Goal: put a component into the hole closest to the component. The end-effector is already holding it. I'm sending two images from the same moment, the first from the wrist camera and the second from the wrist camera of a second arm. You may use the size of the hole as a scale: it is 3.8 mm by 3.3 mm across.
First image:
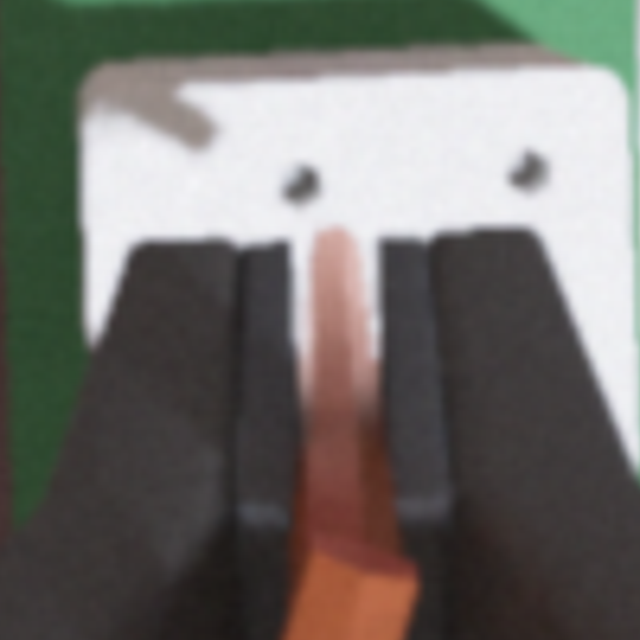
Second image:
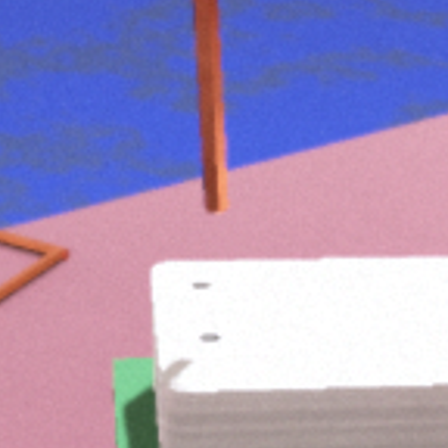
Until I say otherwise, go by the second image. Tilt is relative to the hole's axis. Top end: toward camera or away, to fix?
away
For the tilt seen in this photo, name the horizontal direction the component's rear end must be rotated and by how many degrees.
Right, 2.6°
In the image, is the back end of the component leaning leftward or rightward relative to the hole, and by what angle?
Leftward, 2.6°
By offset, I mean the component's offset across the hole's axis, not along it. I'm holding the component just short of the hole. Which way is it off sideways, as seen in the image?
Right.
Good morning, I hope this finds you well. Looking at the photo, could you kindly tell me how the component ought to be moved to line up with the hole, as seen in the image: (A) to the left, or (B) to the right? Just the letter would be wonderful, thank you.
A
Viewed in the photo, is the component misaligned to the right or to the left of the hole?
Right
